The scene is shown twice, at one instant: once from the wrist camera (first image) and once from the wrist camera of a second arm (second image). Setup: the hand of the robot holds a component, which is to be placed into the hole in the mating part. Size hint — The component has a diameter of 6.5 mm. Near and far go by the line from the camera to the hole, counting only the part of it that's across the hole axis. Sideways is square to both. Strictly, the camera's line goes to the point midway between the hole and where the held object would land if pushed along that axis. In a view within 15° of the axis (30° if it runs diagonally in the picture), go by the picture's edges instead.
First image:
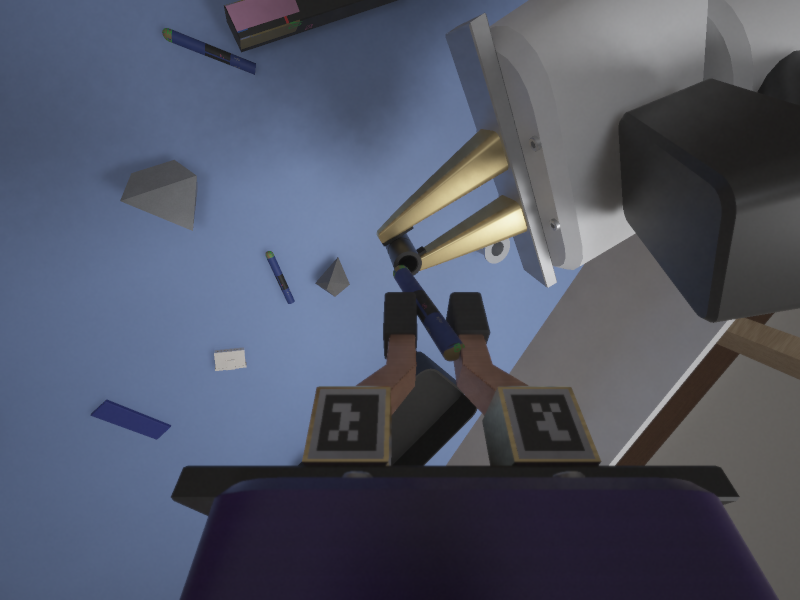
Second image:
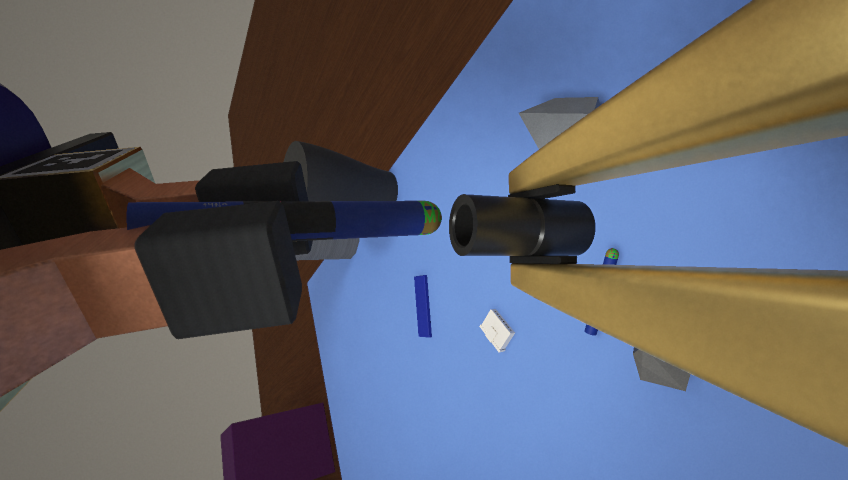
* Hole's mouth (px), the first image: (407, 264)
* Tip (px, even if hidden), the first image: (398, 269)
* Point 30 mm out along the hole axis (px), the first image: (427, 306)
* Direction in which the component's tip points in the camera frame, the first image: [-0.31, -0.52, 0.80]
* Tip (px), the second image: (439, 217)
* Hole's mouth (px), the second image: (462, 225)
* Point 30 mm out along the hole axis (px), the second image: (293, 220)
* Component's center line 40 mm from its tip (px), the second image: (203, 223)
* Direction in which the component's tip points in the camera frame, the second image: [0.89, -0.05, 0.46]
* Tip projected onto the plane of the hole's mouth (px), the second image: (452, 217)
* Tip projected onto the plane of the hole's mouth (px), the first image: (397, 266)
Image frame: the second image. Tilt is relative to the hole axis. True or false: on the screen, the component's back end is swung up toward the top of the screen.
False
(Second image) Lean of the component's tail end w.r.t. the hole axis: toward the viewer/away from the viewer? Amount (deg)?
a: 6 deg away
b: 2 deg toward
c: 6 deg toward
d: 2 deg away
c
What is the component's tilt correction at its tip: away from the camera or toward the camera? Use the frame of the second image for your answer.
The tip needs 6° toward the camera.
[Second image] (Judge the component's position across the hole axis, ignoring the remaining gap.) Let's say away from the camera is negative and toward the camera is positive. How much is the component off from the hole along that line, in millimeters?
-4.1 mm
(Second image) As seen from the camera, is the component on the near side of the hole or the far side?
far
